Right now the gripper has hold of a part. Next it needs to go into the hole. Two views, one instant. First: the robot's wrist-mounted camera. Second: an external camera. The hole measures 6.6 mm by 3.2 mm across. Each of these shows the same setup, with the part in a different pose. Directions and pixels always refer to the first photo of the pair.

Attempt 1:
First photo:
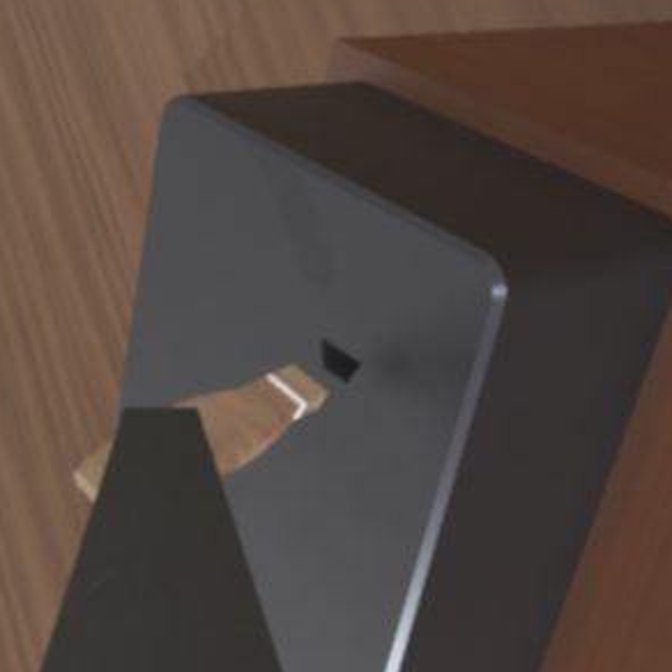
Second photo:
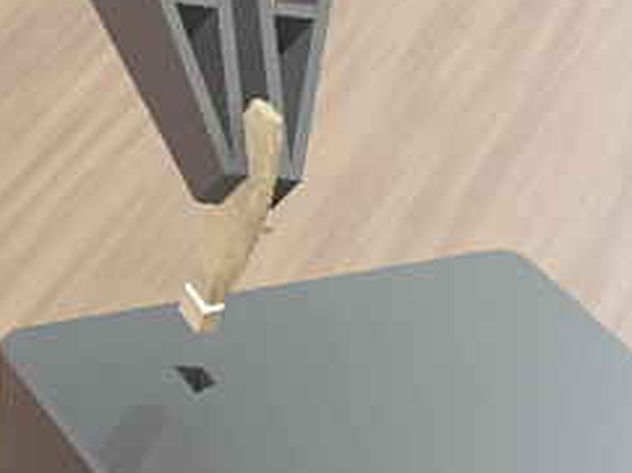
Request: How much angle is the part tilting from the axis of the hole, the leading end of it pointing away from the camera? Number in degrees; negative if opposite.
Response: -9

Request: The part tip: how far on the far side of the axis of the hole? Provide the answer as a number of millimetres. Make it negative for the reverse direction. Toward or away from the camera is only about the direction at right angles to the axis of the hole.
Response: -1

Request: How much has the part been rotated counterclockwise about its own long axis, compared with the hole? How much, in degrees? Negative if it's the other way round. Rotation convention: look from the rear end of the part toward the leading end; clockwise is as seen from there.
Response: -4

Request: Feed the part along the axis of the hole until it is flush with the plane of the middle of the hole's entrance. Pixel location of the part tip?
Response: (350, 378)

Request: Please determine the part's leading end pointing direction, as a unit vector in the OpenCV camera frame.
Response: [0.82, -0.36, 0.44]

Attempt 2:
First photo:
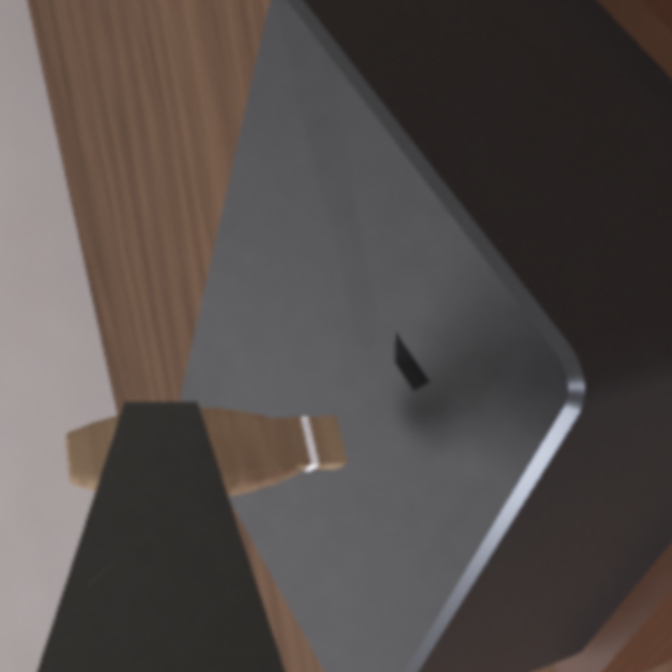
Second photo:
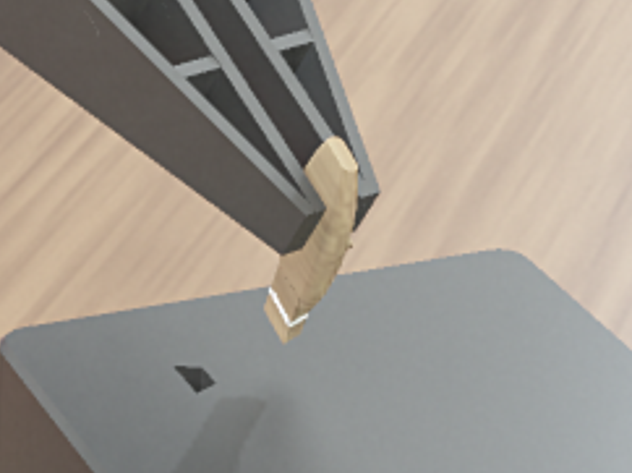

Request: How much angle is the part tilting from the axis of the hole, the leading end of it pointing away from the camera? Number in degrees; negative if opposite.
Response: -10

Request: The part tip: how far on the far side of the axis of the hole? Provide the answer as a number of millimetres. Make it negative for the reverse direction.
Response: 9

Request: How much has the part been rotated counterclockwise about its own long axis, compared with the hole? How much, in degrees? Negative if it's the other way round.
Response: -1

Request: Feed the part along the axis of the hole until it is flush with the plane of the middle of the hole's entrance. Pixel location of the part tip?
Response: (380, 433)

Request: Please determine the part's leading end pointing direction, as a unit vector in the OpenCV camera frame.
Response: [0.99, -0.04, 0.16]

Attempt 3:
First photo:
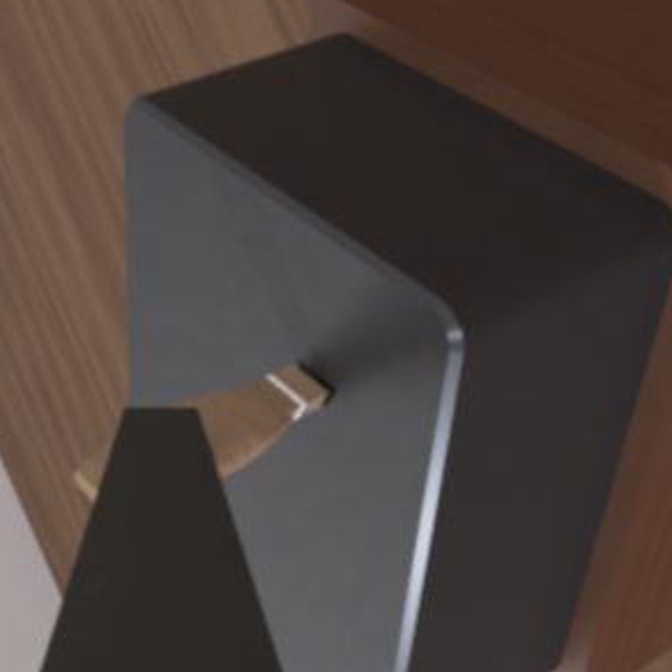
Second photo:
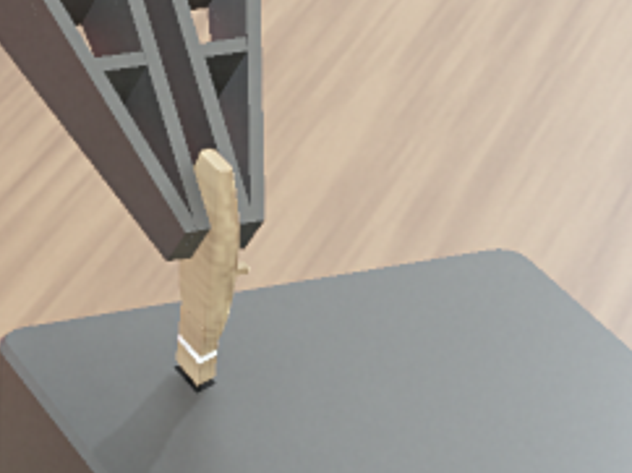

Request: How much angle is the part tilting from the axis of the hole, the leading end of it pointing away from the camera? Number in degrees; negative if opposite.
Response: 0

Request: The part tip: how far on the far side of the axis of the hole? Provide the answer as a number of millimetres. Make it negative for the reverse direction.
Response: 0

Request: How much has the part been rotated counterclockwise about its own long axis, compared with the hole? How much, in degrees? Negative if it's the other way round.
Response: 0

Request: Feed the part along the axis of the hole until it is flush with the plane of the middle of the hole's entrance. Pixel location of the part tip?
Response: (316, 385)

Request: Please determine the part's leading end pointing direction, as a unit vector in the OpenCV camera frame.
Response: [0.82, -0.36, 0.44]

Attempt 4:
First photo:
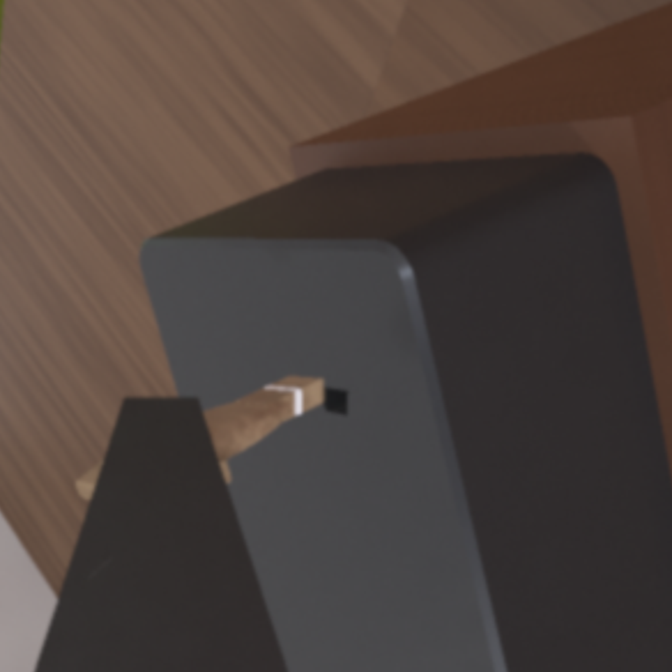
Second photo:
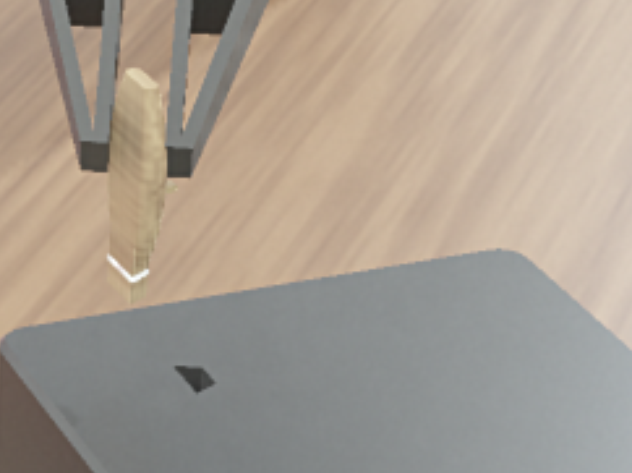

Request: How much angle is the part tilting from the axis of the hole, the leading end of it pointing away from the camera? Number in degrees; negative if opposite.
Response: 0

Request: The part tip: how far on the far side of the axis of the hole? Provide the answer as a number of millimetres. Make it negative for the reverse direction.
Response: -10

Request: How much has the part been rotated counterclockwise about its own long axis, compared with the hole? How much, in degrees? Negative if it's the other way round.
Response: 3

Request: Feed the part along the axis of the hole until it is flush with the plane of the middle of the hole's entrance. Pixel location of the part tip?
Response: (367, 361)

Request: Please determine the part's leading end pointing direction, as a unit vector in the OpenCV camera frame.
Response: [0.82, -0.36, 0.44]
